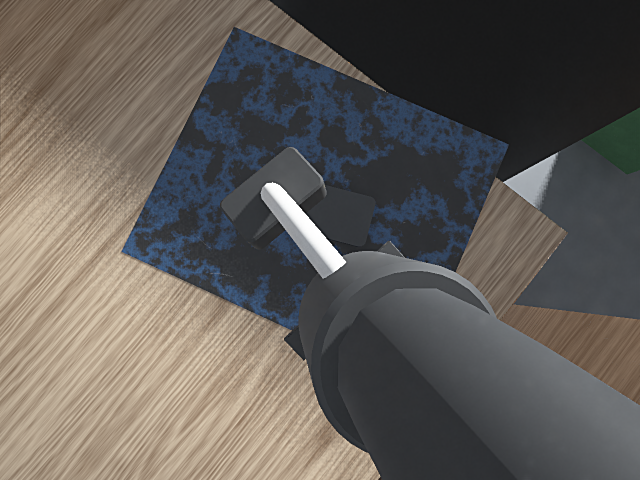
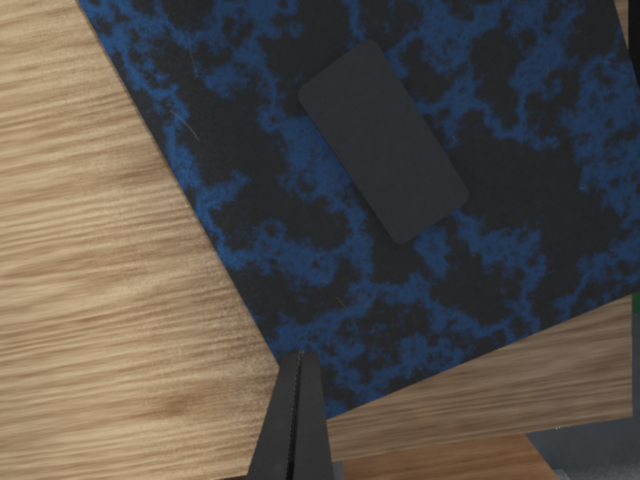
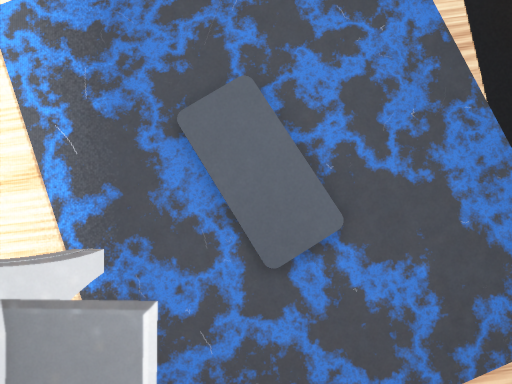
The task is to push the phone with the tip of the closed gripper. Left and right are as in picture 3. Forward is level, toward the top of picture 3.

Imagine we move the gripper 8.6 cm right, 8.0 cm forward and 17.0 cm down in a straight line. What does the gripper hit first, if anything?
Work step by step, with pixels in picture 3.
Path of the gripper's tip: (90, 259) to (288, 162)
Height above the table: 18.8 cm to 1.8 cm
Nothing is in the way.
Answer: Nothing
